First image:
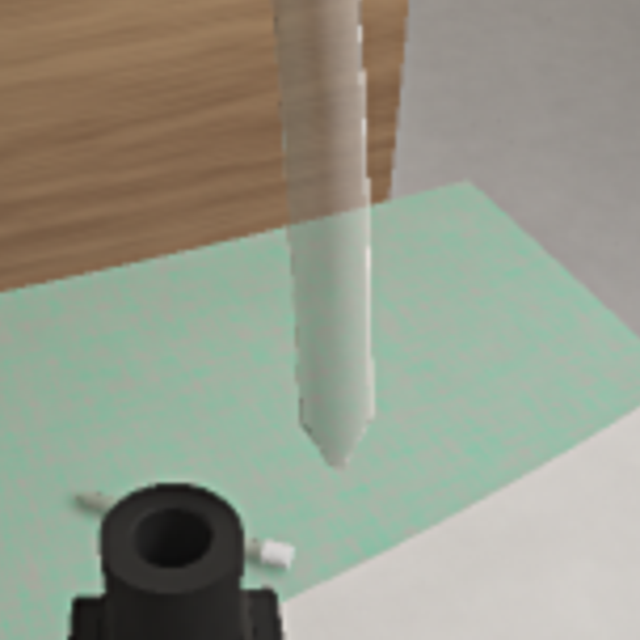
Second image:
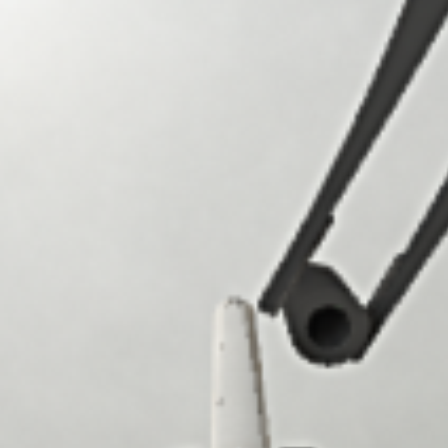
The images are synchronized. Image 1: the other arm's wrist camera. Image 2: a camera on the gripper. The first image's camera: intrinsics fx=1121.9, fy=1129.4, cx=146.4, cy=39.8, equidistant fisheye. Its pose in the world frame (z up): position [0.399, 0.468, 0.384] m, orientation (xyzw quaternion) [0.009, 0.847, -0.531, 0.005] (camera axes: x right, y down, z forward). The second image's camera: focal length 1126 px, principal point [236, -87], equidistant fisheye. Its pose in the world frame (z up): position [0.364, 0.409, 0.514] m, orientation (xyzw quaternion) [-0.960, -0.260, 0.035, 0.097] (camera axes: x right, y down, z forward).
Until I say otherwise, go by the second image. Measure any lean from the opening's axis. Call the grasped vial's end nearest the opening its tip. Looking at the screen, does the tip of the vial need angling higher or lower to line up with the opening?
Lower
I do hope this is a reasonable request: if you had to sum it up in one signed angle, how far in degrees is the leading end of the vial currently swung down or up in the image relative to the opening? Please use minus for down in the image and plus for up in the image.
+6.9°
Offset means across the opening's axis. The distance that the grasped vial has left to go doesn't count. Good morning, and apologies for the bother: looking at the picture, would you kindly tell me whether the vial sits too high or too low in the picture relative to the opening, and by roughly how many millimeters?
Too high, by 5.3 mm
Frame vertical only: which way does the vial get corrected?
Toward the bottom
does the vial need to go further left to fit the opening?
no
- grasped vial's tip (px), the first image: [337, 463]
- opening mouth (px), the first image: [171, 535]
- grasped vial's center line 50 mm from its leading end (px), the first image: [319, 62]
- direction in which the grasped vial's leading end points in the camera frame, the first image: [0.11, 0.93, 0.34]
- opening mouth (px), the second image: [329, 327]
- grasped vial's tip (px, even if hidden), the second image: [234, 307]
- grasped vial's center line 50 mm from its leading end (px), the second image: [238, 392]
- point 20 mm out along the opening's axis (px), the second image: [338, 345]
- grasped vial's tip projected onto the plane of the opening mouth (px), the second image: [234, 303]
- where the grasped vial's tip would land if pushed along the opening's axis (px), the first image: [334, 491]
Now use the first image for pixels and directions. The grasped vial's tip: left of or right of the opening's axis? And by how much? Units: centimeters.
right, 1.89 cm
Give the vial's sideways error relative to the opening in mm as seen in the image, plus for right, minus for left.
+18.9 mm
